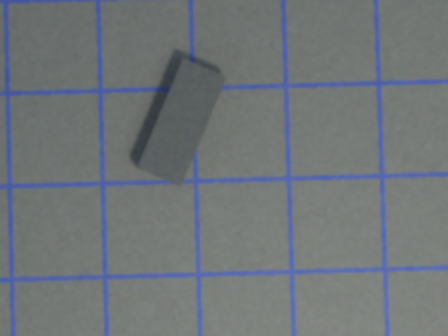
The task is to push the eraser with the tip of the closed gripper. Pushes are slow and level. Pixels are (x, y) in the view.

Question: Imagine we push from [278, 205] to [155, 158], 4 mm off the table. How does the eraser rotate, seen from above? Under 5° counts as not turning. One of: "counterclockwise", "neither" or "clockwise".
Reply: clockwise
